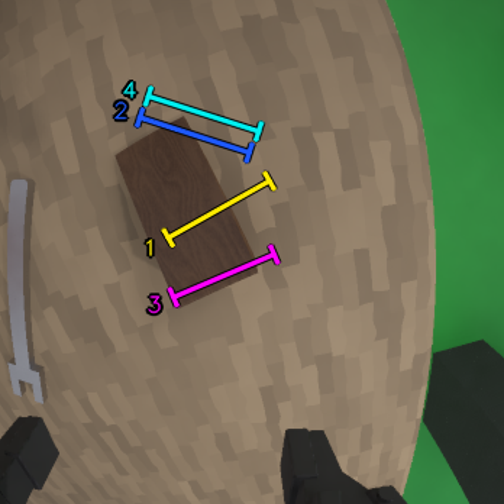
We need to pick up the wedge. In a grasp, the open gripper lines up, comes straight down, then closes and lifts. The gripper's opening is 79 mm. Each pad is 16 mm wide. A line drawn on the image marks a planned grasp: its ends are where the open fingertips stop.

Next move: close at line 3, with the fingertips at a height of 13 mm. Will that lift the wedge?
Yes.
